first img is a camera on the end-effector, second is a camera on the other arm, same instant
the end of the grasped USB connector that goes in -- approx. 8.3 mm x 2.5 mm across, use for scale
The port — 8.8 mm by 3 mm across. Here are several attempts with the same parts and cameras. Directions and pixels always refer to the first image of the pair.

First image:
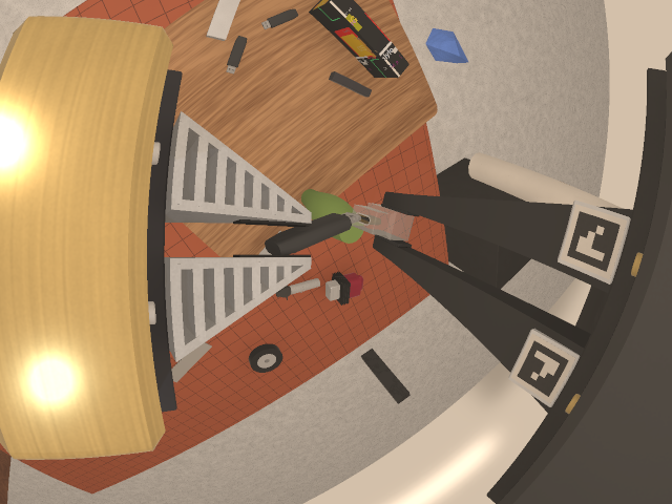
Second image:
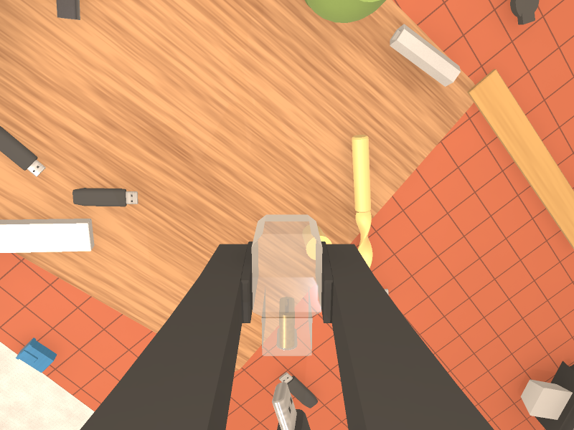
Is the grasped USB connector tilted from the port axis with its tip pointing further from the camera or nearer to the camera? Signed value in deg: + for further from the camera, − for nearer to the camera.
+6
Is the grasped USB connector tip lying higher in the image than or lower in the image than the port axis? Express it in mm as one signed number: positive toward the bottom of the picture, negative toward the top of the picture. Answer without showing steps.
-0.7
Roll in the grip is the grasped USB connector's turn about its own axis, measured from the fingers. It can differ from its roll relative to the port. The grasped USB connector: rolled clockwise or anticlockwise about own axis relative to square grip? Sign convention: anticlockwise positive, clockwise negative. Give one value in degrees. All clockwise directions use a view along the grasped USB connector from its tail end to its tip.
-15
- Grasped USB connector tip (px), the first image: [353, 216]
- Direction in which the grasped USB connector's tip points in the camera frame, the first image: [0.72, -0.34, 0.61]

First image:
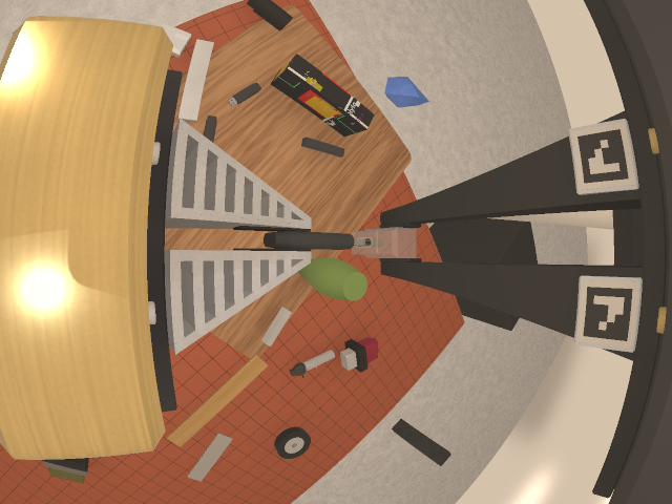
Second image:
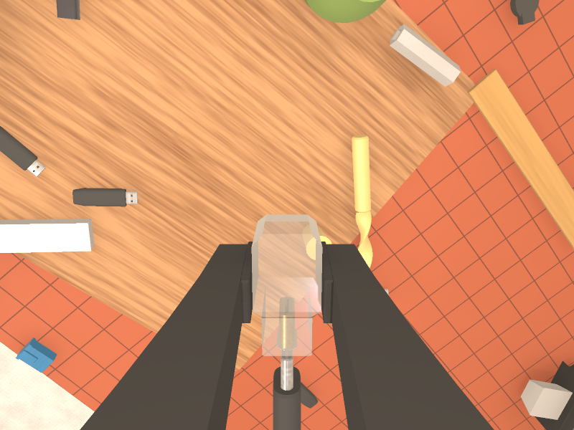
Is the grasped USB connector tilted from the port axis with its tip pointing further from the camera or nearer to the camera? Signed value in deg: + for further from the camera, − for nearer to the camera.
0
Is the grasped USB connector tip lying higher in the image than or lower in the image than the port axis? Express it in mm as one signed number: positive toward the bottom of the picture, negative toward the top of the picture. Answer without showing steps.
0.0
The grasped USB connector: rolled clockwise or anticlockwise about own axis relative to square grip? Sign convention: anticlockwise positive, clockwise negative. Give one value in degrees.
0
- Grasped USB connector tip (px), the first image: [358, 242]
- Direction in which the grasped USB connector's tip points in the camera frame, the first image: [0.79, 0.00, 0.61]

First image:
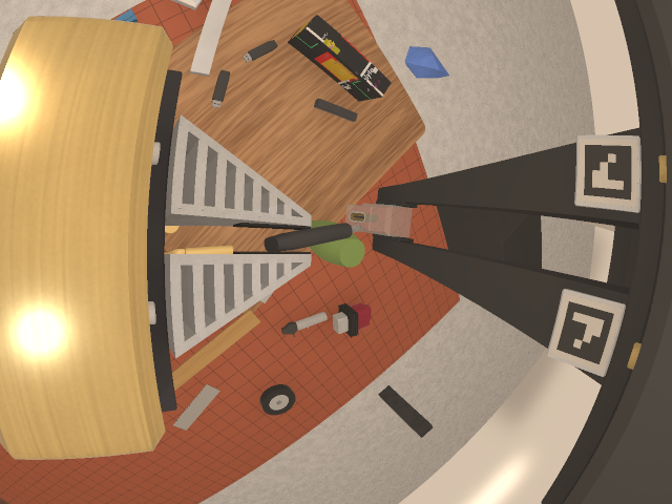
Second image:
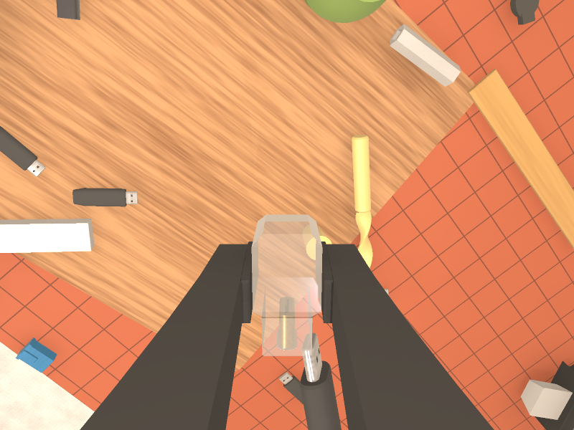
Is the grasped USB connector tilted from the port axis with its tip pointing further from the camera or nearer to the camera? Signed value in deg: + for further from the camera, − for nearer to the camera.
+6
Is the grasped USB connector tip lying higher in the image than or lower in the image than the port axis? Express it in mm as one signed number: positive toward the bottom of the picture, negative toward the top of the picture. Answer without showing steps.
+4.5
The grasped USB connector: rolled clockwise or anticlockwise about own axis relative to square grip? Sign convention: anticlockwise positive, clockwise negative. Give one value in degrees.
0
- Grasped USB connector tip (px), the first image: [355, 228]
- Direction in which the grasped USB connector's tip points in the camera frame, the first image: [0.74, -0.19, 0.64]

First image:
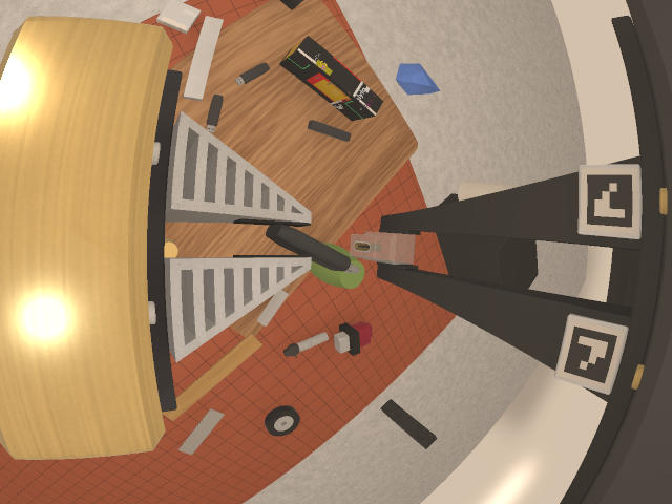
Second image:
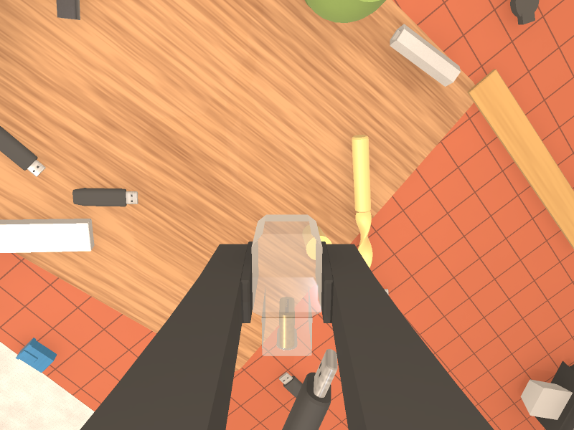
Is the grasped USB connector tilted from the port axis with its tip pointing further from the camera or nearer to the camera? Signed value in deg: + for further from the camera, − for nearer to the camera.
+4
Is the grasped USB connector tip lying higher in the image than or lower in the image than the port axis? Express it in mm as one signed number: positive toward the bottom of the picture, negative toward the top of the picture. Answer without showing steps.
+9.2
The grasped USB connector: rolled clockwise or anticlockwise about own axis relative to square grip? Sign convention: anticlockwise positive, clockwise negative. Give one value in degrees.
-1
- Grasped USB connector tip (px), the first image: [352, 270]
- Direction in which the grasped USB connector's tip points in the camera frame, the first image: [0.70, 0.37, 0.61]

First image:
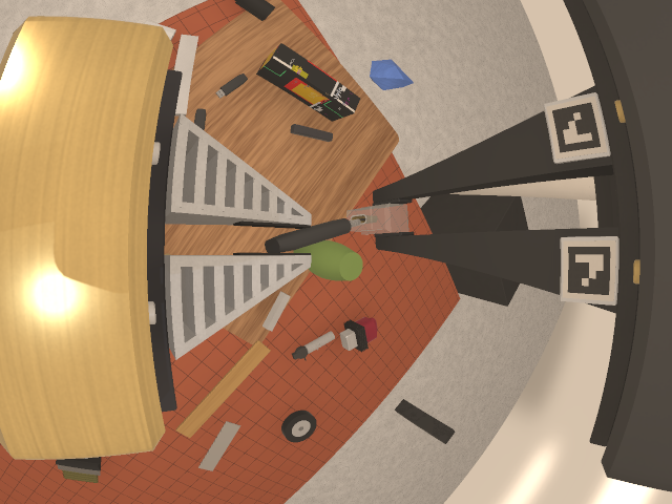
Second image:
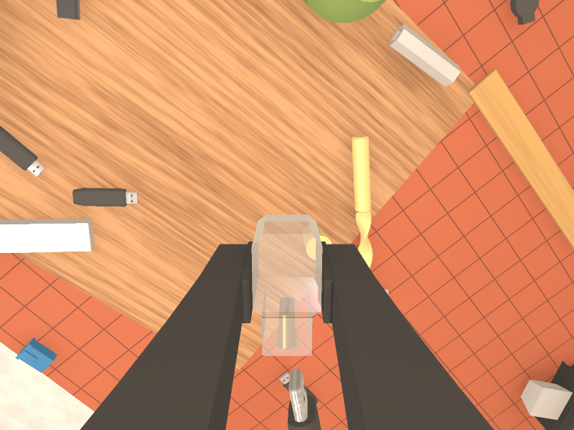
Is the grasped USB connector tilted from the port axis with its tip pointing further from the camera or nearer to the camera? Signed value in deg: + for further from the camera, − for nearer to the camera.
+4
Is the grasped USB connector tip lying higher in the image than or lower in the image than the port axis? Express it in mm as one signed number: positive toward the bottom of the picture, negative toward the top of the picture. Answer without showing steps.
+1.3
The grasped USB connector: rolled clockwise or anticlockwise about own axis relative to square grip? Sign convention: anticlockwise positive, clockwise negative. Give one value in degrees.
+3
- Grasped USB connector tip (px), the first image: [353, 222]
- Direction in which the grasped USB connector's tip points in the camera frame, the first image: [0.72, -0.26, 0.65]

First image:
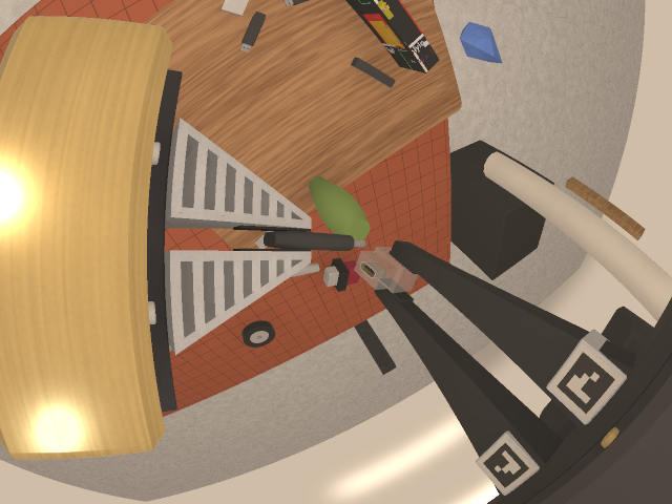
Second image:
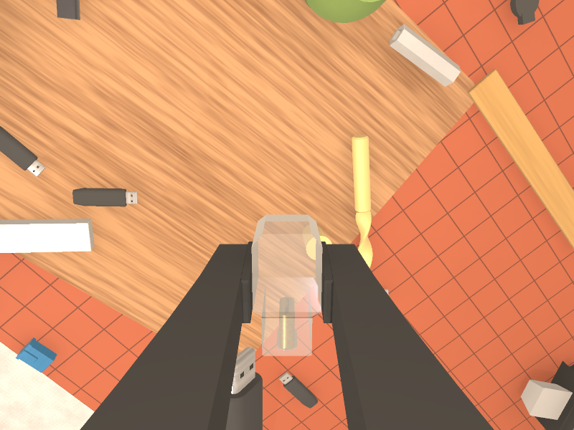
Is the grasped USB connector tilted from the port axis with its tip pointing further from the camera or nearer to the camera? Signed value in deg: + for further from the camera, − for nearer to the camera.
0
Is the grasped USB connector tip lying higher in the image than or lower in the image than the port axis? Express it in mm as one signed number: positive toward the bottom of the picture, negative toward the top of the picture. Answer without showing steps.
-10.2
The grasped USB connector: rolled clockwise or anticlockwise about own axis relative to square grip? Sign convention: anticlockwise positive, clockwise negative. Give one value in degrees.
0
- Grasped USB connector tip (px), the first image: [359, 244]
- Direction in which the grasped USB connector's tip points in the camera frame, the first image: [0.80, 0.02, 0.60]
